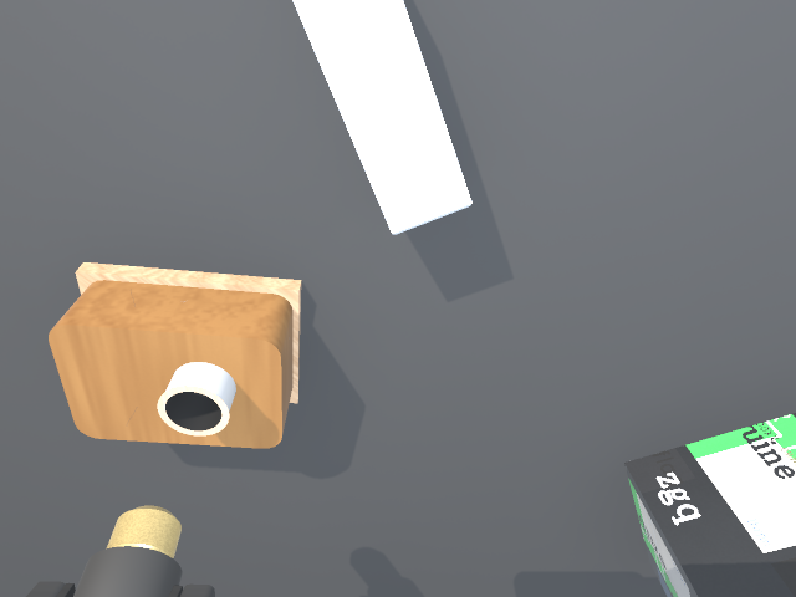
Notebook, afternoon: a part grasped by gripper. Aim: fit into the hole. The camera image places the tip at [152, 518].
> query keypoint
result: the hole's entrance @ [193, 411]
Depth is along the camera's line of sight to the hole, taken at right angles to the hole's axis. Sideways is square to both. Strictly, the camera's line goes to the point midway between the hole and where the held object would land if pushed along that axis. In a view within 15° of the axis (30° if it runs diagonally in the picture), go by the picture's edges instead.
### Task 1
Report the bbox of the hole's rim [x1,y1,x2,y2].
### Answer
[165, 391, 221, 430]
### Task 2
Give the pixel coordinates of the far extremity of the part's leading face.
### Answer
[147, 529]
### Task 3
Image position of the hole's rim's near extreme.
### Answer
[201, 393]
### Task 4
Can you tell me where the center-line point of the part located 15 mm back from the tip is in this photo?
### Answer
[133, 574]
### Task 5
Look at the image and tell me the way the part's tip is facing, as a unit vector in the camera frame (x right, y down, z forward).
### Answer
[-0.07, -0.58, 0.81]
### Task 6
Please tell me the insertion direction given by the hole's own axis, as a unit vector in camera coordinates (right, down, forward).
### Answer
[-0.02, -0.55, 0.83]
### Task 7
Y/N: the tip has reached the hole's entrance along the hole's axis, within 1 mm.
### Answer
No
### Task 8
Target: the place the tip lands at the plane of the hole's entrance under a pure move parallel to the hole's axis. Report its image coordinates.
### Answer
[184, 439]
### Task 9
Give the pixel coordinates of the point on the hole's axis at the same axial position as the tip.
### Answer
[162, 488]
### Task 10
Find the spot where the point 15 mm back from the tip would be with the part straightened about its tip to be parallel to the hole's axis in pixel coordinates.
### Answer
[129, 573]
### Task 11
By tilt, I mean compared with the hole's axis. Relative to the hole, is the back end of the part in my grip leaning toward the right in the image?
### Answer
Yes
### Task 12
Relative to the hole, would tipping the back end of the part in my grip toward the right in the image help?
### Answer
No
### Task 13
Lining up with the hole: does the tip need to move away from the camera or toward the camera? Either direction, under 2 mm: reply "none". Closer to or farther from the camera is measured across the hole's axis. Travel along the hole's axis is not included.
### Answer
Toward
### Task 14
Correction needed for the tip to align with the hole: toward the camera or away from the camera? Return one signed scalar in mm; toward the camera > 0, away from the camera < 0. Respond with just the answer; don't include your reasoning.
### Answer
13
